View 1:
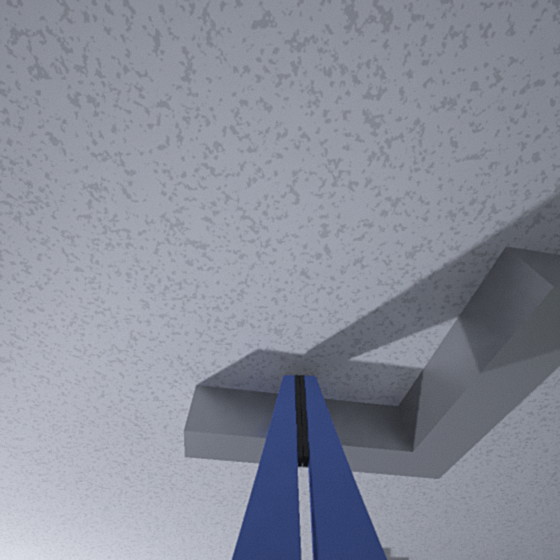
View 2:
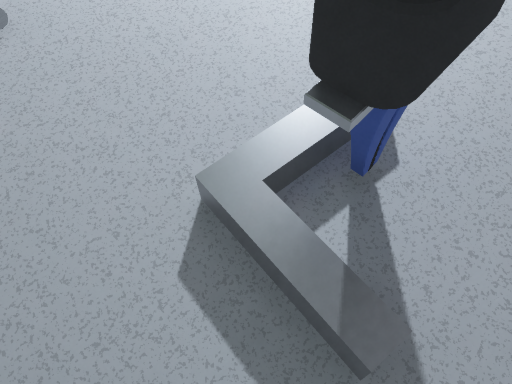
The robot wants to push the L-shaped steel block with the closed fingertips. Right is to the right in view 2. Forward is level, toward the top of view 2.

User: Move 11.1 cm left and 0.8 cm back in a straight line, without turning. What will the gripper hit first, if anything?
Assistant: The L-shaped steel block
